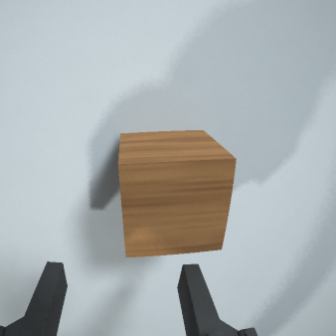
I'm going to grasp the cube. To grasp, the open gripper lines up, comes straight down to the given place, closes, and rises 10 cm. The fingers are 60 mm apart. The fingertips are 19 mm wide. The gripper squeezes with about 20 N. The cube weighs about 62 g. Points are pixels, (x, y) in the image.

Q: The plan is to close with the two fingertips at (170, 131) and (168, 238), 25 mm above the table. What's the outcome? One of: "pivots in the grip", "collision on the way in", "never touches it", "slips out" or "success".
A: success
